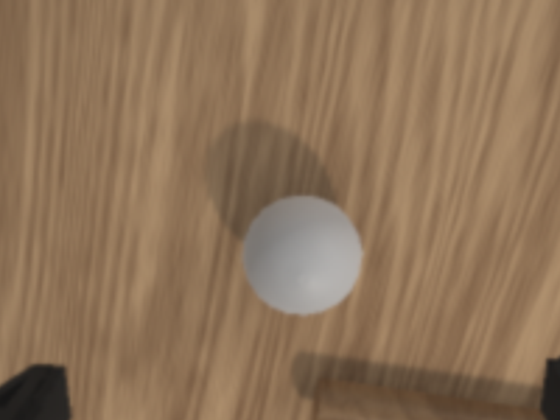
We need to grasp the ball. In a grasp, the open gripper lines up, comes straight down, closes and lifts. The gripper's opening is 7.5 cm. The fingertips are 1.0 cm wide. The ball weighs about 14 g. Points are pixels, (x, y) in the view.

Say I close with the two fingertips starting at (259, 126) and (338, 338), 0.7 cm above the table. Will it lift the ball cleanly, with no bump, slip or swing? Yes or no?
Yes
